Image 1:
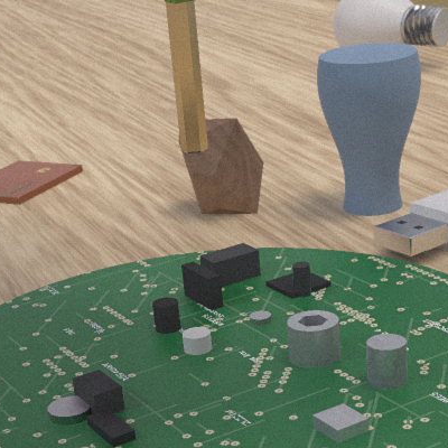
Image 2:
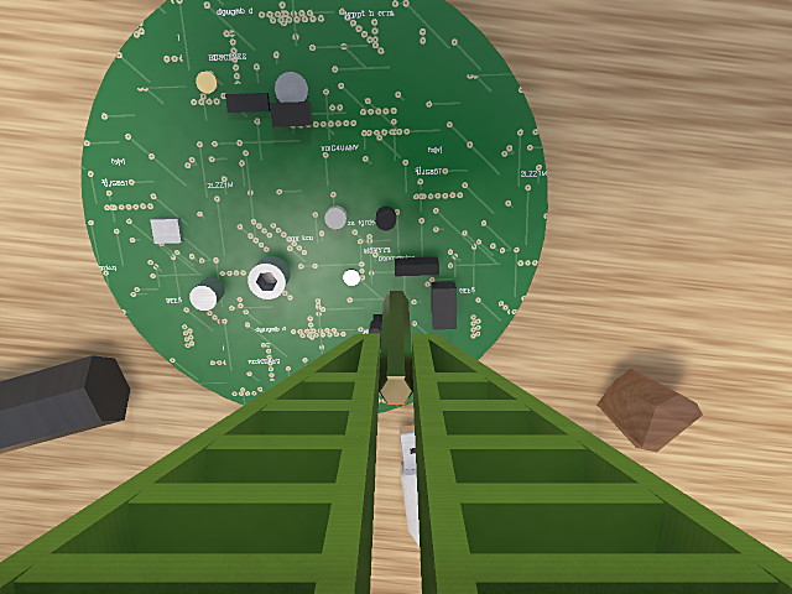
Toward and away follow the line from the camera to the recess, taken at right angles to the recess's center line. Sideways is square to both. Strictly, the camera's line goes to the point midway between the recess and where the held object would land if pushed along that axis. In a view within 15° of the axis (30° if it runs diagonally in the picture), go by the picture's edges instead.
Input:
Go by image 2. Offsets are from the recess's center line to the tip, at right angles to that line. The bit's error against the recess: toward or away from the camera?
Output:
Toward

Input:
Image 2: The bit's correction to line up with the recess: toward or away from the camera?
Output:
Away

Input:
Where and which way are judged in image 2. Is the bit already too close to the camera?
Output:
Yes

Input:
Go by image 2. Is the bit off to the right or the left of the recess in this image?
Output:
The right
